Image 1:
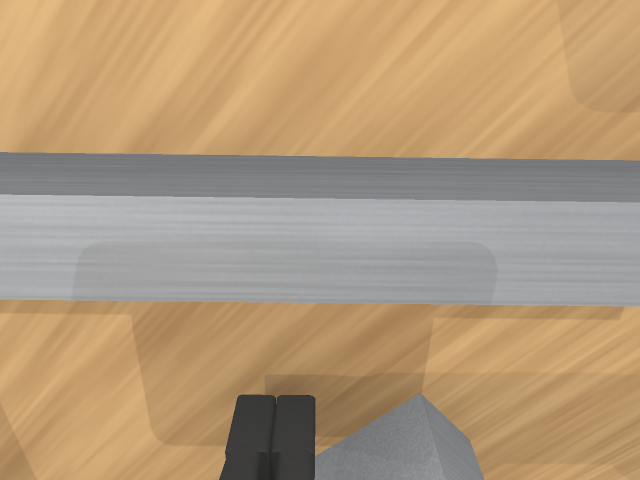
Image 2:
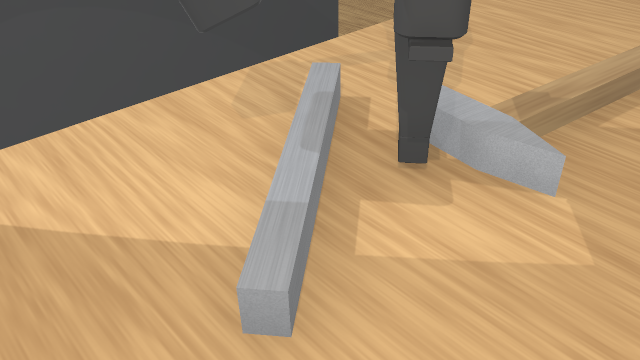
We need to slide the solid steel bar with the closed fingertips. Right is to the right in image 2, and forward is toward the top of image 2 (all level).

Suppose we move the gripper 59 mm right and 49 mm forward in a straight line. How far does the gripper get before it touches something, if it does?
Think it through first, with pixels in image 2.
Path of the gripper's tip: (412, 154) to (495, 112)
Height above the table: 7 mm to 7 mm
After 15 mm, a finger hits the hammer at (444, 114).
Answer: About 15 mm
